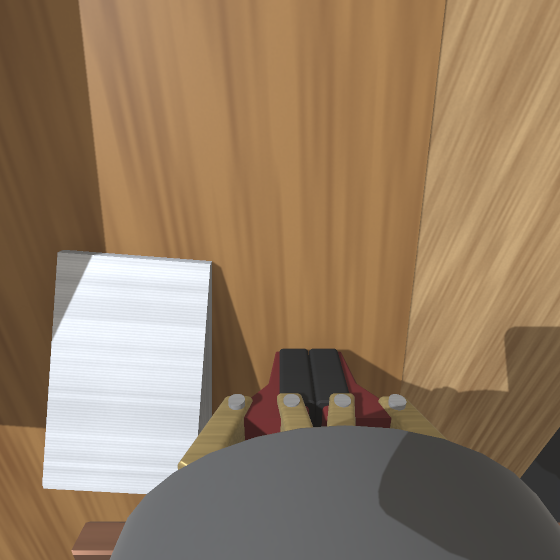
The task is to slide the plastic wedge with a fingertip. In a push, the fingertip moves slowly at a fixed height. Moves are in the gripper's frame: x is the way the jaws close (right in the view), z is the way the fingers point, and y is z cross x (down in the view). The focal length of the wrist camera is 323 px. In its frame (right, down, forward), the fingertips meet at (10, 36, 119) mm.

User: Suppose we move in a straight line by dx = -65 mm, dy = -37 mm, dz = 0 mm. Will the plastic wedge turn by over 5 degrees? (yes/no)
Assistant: yes

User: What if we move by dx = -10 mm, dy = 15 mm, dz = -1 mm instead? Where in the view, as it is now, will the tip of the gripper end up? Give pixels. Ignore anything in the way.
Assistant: (281, 412)

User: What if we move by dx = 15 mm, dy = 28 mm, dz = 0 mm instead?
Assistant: (341, 434)

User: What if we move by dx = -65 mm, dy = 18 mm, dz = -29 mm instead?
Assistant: (101, 488)

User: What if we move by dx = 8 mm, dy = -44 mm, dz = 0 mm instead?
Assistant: (337, 265)

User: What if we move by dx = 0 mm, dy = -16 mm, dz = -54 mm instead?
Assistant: (331, 494)
